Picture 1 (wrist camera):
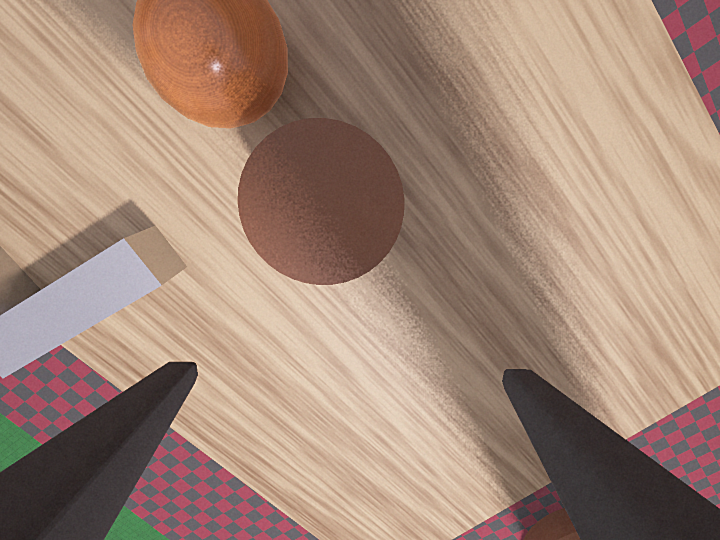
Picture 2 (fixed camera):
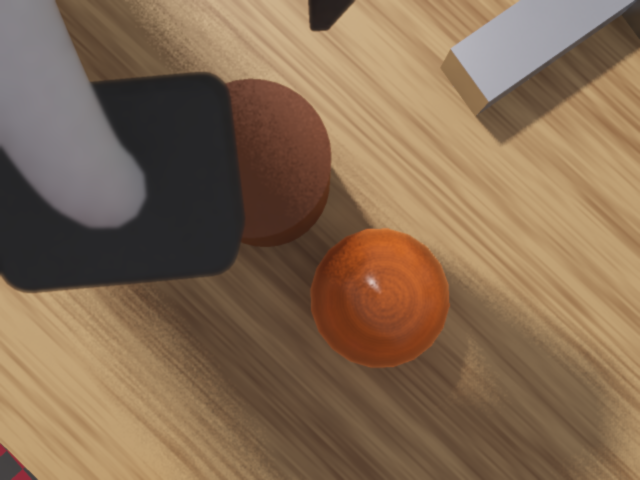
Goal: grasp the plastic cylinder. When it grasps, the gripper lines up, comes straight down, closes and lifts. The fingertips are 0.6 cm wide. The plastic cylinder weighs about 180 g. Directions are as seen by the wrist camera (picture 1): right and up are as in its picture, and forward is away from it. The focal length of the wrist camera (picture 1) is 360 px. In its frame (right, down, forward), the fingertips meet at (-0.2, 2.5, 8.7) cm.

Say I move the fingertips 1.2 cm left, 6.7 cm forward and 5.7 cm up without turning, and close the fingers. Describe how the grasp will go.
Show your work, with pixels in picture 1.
Open fingertips: (241, 193) and (413, 199)
Their height above the table: 4.4 cm
Way in: clear.
The fingers overlap it by 2.6 cm from their tips.
Width at the pads: 5.9 cm
Once gripped, the pads press on it head-on.
Weight: about 180 g
Center of mass: (328, 194), 0.2 cm horizontally from the middle of where it's gripped
The pads can hold that.
Answer: It's held firmly, and lifts cleanly.

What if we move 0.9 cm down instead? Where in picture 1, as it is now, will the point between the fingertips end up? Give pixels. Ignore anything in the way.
(351, 411)

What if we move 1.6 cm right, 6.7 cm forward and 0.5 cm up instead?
(392, 316)

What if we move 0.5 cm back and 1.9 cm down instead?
(350, 460)

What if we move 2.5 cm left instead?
(246, 373)

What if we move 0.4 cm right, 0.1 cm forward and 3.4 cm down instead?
(368, 512)

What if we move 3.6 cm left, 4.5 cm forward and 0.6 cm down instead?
(255, 353)

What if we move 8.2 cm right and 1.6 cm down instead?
(689, 441)
